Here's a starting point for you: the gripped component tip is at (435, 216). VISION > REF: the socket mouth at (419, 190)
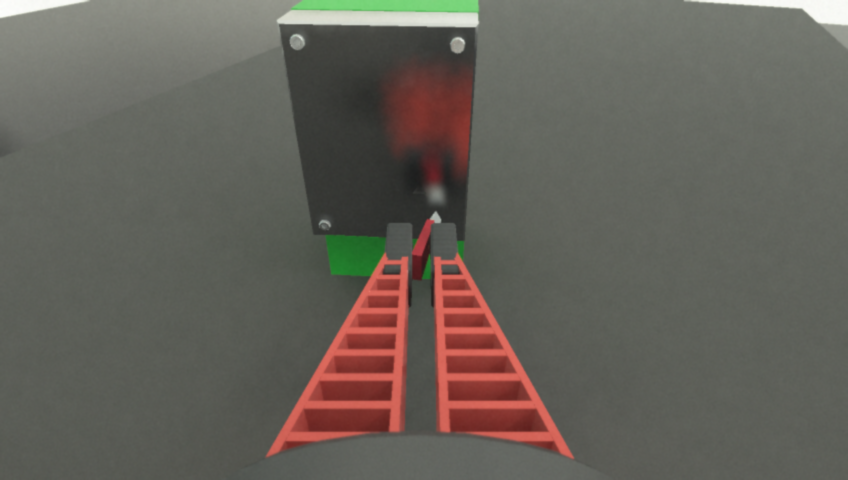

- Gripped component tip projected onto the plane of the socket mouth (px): (436, 208)

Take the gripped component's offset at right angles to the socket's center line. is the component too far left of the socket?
no

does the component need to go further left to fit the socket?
yes
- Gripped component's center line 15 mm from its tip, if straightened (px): (433, 242)
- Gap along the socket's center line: 5 mm

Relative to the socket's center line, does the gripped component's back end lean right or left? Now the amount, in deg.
8° left

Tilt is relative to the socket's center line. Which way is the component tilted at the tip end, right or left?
Right

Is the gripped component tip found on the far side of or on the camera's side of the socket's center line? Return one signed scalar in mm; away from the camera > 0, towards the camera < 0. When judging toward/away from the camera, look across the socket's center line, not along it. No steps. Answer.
7

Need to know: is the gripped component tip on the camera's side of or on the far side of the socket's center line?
Far side
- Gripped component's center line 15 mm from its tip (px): (426, 241)
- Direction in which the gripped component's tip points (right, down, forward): [0.22, -0.58, 0.79]
